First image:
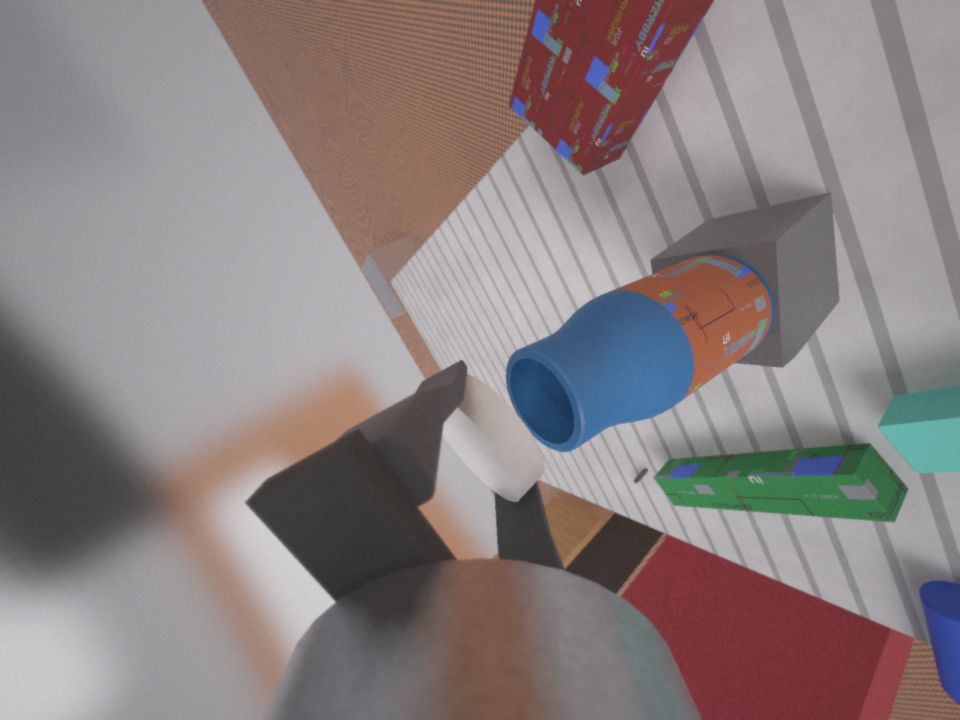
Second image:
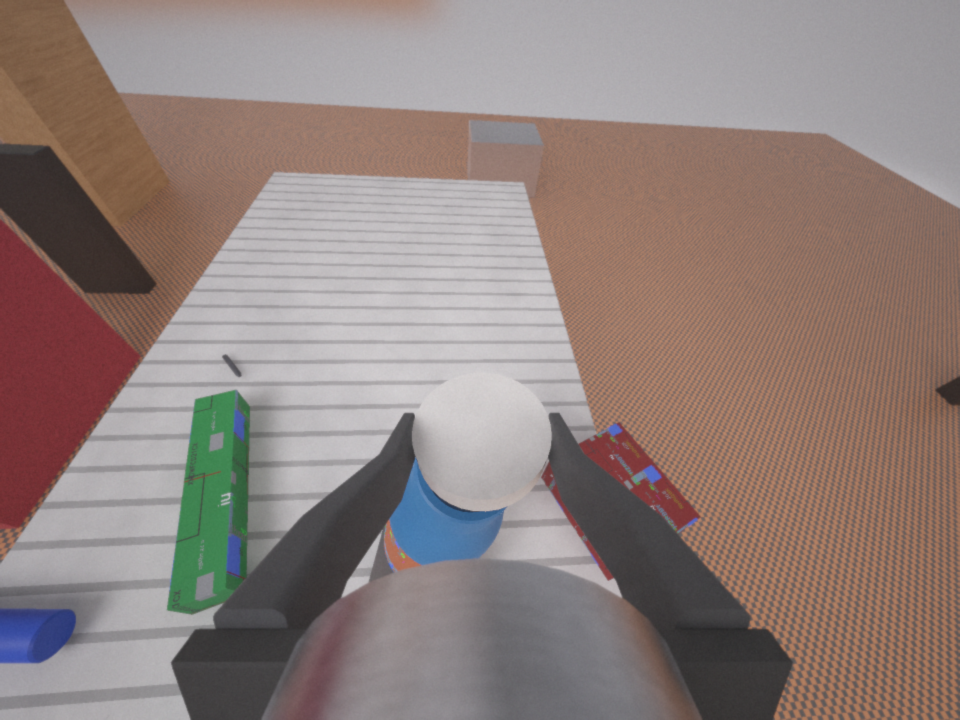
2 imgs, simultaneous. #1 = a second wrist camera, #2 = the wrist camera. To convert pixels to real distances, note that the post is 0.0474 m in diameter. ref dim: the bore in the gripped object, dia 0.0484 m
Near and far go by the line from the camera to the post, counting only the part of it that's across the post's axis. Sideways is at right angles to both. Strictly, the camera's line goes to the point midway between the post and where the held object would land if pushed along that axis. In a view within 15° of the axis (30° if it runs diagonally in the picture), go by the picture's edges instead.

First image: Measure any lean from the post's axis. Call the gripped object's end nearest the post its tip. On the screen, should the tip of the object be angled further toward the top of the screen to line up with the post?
No

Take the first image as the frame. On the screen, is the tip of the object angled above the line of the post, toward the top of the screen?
Yes
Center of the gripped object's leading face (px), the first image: (493, 425)
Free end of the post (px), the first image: (539, 401)
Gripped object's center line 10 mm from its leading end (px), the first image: (475, 442)
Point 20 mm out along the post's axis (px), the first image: (501, 422)
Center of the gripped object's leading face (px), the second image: (481, 443)
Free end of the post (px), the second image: (468, 466)
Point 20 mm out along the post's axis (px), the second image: (479, 447)
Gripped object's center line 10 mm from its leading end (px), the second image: (481, 432)
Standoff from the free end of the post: 23.6 mm
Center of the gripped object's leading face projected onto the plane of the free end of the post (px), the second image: (469, 466)
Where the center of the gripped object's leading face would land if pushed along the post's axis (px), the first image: (538, 400)

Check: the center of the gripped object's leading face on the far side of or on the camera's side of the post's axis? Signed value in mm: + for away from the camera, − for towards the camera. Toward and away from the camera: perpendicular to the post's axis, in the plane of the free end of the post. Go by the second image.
+0.2

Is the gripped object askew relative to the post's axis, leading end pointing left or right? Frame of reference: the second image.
Right
